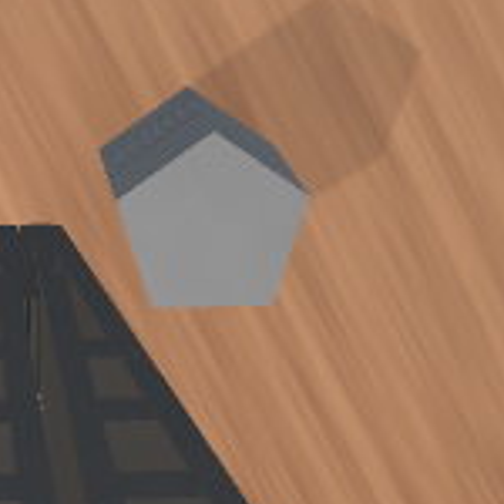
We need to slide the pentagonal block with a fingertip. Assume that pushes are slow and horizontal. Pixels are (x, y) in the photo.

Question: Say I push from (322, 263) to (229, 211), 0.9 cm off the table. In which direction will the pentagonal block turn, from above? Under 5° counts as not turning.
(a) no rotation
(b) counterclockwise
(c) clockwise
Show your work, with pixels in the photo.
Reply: In the photo, it goes mostly left.
The center of mass is at (198, 200). Projected to the push's height, it's at (193, 188).
The push's line passes through the center of mass.
Pushing left, through the center of mass, slides it with almost no turn.
Answer: a
